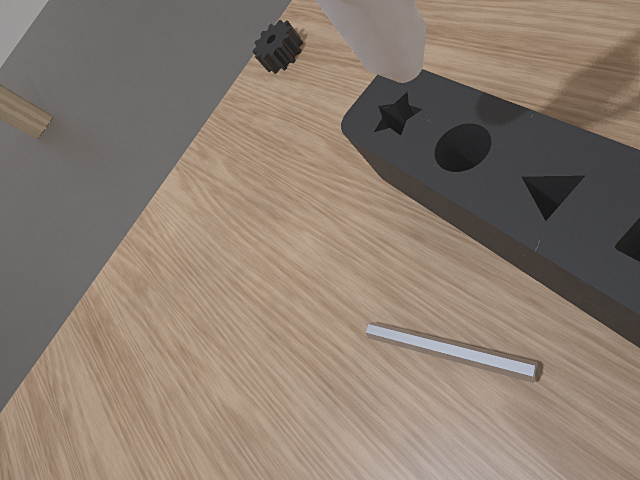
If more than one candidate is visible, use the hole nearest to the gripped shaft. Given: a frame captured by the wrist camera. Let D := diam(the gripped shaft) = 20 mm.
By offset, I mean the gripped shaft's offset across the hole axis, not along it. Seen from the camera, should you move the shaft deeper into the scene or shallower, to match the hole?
Deeper

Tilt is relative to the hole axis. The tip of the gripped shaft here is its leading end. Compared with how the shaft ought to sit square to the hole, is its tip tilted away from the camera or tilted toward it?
Away from the camera

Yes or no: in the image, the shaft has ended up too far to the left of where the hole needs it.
Yes

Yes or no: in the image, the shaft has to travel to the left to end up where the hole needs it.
No

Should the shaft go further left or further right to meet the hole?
right
